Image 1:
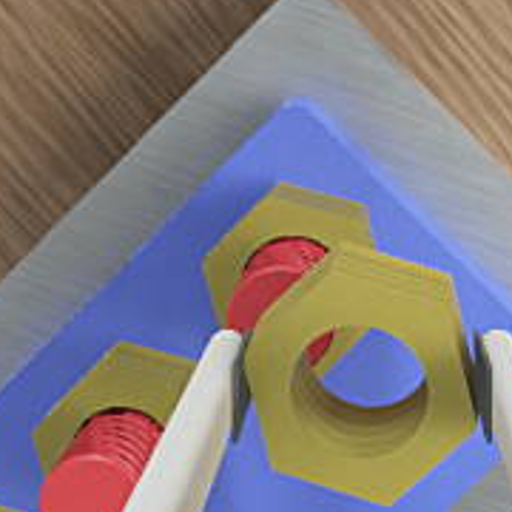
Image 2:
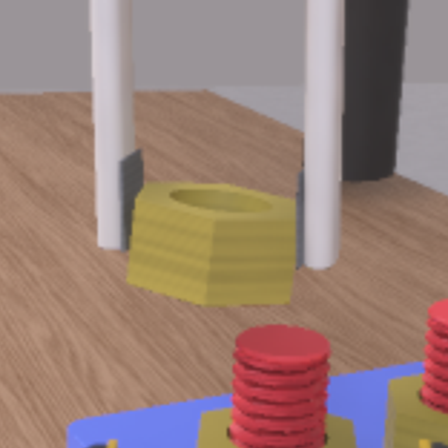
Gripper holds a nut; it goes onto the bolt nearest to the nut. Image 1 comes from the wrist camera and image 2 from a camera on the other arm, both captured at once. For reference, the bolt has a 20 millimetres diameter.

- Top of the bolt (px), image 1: [280, 321]
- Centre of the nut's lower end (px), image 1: [369, 346]
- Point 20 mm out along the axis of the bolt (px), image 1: [265, 362]
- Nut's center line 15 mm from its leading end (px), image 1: [360, 386]
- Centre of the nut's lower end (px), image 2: [211, 282]
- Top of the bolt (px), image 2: [283, 340]
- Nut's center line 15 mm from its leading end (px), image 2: [219, 210]
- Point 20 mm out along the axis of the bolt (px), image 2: [288, 243]
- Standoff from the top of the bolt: 10 mm
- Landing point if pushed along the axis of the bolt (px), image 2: [209, 327]
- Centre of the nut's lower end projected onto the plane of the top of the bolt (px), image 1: [371, 327]
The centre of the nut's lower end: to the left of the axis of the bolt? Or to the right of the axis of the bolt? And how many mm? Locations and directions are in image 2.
Left, 15 mm
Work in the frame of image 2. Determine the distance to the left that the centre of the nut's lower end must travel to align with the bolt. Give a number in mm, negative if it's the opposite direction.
-15
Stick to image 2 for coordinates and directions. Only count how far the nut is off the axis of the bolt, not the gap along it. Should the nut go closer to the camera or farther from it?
Closer
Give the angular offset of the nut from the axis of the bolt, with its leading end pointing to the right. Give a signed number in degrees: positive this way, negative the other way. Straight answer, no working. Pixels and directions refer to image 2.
-4
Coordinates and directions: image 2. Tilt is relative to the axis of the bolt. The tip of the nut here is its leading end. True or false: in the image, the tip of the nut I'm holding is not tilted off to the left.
False
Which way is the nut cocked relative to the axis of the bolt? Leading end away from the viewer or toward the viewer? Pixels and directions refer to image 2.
Toward
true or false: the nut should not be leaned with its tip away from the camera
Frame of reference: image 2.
false
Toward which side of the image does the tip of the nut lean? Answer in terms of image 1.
Right
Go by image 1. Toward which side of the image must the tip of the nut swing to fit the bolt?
Left
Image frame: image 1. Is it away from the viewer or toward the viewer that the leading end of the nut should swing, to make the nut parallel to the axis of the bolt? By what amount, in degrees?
Away, 4°
